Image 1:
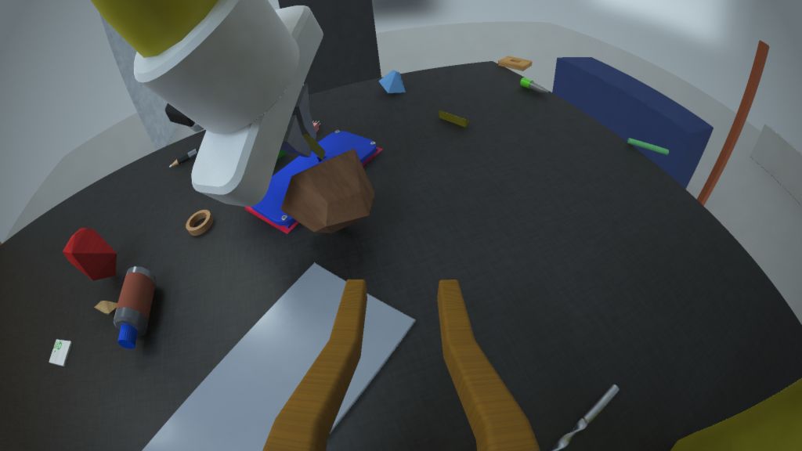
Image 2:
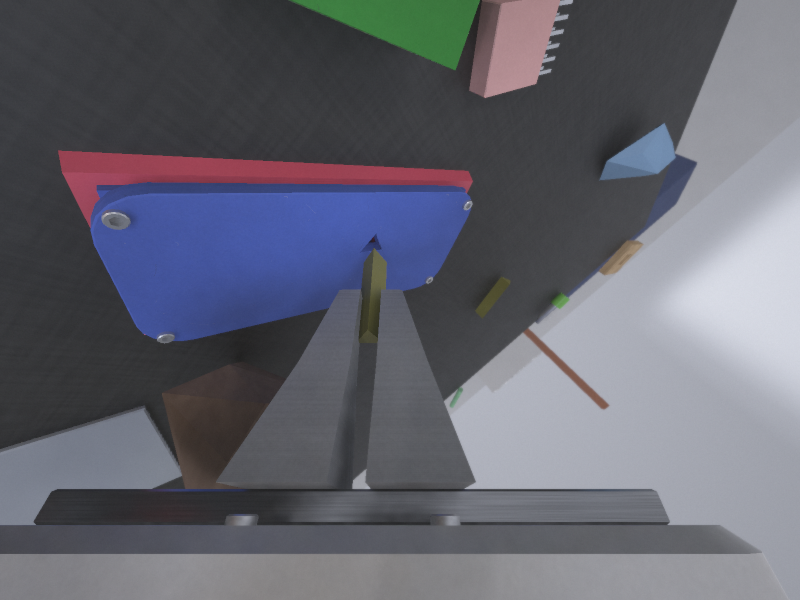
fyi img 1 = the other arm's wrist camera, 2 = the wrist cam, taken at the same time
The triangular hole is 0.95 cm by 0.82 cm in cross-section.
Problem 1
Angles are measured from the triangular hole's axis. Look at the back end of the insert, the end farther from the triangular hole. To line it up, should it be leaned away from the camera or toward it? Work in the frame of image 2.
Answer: Away
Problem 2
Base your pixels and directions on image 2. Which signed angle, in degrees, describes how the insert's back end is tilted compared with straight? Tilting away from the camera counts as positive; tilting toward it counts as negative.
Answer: -15°
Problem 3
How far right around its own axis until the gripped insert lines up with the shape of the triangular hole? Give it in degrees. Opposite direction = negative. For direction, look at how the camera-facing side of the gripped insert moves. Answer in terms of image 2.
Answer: 19
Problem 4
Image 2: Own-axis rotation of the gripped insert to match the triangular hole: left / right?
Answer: right
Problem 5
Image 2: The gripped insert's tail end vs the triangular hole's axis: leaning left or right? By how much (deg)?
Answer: 27 degrees left
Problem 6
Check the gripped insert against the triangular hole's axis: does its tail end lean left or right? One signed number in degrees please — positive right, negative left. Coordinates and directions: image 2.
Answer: -27
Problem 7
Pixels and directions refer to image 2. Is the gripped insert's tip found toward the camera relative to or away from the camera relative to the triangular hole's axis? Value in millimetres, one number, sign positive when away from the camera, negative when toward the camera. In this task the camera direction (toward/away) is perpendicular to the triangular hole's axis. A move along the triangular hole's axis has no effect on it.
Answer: 1.5
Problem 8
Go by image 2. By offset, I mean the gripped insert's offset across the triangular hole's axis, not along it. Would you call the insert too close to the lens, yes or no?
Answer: No
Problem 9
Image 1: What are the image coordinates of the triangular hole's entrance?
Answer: (321, 158)
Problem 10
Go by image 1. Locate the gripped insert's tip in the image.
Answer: (321, 155)
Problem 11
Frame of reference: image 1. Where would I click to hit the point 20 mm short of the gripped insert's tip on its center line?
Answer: (311, 145)
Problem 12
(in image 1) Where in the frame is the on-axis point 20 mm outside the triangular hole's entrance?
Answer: (316, 139)
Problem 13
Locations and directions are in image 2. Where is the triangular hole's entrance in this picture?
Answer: (372, 245)
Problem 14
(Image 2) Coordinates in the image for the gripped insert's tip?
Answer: (374, 257)
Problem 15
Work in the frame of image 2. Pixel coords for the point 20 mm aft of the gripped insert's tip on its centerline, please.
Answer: (371, 300)
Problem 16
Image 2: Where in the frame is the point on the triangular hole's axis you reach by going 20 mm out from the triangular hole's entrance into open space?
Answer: (399, 282)
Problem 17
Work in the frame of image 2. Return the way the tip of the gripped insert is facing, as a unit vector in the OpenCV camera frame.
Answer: [0.00, -0.80, 0.60]
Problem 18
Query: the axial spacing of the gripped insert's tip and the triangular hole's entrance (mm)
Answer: 4.0
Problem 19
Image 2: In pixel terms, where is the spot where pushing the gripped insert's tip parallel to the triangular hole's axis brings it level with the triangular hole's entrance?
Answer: (370, 250)
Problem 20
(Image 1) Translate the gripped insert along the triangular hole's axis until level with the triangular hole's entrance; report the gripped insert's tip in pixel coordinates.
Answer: (322, 159)
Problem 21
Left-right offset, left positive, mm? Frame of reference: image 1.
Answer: -1.1 mm
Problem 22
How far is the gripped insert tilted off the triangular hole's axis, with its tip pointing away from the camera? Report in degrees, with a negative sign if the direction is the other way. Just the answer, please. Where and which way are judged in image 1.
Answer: 25
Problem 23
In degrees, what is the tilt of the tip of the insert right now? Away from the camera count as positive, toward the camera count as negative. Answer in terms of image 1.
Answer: +25°
